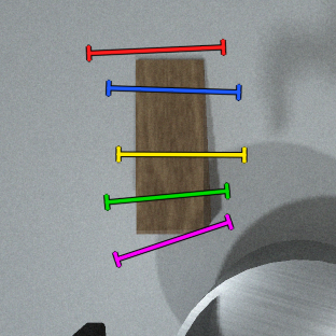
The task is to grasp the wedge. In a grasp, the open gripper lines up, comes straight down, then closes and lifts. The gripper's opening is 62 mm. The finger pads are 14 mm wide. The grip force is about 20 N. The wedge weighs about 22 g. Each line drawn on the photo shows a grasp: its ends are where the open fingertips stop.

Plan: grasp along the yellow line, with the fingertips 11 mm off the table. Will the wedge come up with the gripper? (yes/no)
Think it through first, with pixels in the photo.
Open fingertips: (118, 154) and (244, 154)
Way in: clear.
The fingers overlap it by 5 mm from their tips.
Width at the pads: 32 mm
Once gripped, the pads press on it head-on.
Weight: about 22 g
Center of mass: (173, 167), 7 mm horizontally from the middle of where it's gripped
The pads can hold that.
Answer: yes
